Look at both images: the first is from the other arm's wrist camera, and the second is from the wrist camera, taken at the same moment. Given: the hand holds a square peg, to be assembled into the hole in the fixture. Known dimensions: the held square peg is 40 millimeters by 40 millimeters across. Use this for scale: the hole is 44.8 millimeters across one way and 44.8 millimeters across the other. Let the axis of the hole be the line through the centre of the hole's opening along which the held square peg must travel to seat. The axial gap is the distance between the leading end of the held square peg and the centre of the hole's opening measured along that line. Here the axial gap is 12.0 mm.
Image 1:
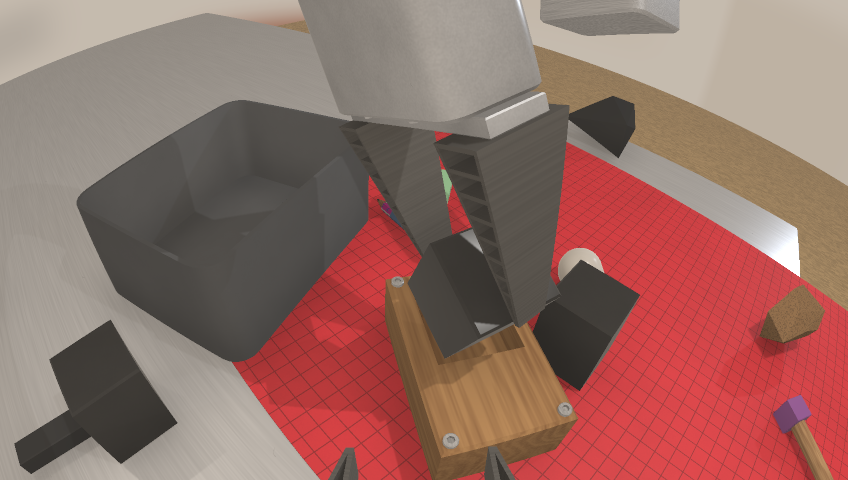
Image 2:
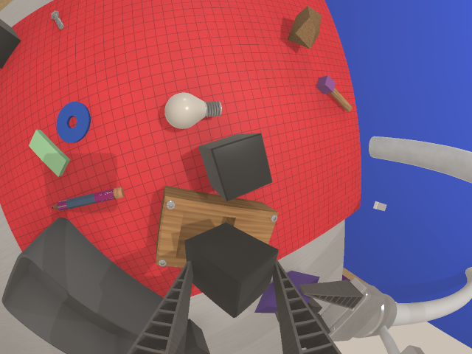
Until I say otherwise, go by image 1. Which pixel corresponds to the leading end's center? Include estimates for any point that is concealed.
(461, 304)

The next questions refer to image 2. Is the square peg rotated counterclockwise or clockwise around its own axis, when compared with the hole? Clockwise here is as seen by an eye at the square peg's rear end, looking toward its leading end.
Counterclockwise

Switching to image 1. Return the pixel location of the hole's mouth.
(467, 321)

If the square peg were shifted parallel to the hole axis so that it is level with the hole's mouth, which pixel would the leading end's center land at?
(458, 320)

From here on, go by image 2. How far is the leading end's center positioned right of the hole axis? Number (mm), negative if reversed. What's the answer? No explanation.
-3.6

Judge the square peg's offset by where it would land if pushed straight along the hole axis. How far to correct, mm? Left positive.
-3.6 mm

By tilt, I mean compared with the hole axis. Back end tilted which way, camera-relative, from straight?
Away from the camera.

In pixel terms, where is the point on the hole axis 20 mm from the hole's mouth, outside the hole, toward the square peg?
(211, 251)

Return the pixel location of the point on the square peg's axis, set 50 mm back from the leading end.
(256, 284)

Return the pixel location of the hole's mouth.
(205, 238)

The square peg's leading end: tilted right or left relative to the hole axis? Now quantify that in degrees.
Left, 23.8 degrees

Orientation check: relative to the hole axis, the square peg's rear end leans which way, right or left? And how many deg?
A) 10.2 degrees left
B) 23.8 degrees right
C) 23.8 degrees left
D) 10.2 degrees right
B

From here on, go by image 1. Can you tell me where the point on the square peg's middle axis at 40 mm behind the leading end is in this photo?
(489, 279)

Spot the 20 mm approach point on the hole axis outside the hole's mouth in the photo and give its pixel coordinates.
(473, 294)

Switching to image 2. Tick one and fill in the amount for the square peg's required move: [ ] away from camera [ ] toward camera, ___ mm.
Toward camera, 3.4 mm

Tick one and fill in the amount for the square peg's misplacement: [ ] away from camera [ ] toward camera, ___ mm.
Away from camera, 3.4 mm

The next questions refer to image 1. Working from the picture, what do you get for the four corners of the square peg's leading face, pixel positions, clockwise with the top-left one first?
(410, 284), (476, 257), (510, 323), (444, 356)

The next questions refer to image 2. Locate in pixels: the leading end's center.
(206, 250)

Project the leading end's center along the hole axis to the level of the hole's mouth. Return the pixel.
(202, 243)

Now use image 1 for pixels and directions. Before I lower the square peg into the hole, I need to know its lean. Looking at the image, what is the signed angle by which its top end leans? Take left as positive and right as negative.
-13.4°
